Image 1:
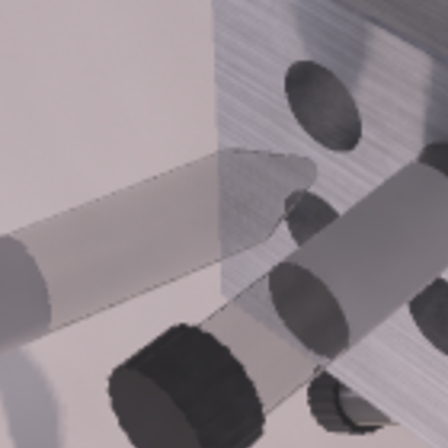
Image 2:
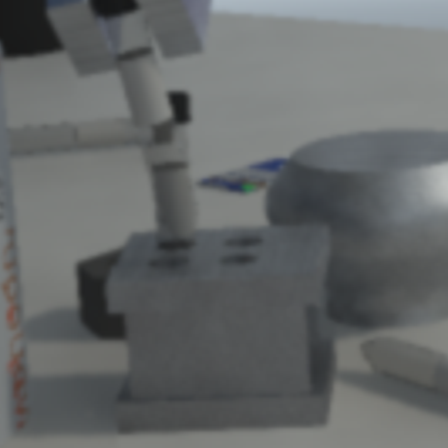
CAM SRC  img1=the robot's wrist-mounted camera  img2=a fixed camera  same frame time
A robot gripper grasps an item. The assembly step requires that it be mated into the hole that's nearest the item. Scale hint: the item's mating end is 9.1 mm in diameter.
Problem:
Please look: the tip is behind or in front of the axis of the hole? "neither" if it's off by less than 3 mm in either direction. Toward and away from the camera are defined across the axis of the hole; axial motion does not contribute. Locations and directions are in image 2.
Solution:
neither
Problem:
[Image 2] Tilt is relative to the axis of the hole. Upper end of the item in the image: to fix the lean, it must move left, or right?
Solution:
right
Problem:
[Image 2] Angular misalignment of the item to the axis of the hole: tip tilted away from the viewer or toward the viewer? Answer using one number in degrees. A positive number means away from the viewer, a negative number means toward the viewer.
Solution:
5
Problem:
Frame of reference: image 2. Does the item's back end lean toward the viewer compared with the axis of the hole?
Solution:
Yes
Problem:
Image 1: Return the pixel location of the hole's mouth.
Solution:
(322, 106)
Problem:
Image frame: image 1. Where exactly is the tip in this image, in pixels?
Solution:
(309, 168)
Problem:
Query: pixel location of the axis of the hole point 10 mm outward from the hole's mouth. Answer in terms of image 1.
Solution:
(248, 160)
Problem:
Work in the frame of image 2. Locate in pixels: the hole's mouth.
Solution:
(169, 262)
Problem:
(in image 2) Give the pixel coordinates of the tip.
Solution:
(188, 247)
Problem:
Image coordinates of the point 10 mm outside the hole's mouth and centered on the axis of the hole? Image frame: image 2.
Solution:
(166, 221)
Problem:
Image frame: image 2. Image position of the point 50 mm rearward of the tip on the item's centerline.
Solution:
(133, 48)
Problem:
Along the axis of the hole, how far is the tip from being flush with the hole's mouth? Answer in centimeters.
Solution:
0.32 cm
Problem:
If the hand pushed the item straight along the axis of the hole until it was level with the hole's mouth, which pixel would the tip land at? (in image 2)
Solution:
(189, 260)
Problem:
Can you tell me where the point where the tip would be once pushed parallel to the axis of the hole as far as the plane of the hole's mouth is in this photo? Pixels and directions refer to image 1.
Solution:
(332, 151)
